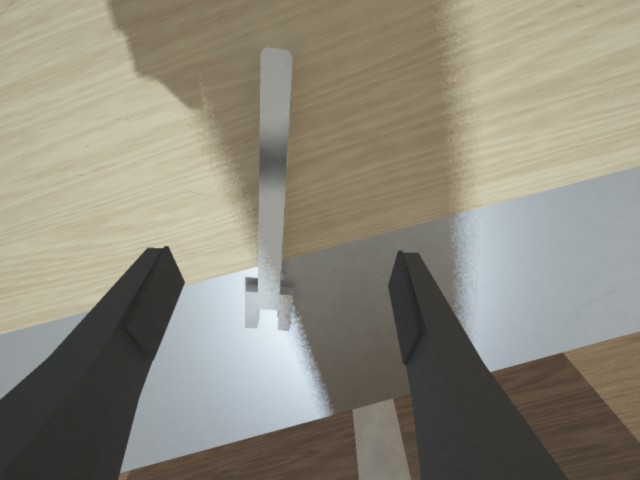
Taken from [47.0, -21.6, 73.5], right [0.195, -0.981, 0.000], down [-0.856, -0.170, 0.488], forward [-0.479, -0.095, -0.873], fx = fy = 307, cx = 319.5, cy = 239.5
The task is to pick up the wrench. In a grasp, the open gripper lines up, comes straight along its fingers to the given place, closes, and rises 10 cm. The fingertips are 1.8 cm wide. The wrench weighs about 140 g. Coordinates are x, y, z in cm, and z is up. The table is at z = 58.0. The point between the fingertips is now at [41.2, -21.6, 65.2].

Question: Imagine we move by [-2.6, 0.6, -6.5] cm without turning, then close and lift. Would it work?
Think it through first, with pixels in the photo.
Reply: Open fingertips: [215, 235] and [342, 237]
Their height above the table: 0.7 cm
Way in: clear.
The fingers overlap it by 0.3 cm from their tips.
Width at the pads: 1.3 cm
Once gripped, the pads press on it about 5° from head-on.
Weight: about 140 g
Center of mass: [271, 230]
The pads can hold that.
Answer: Yes
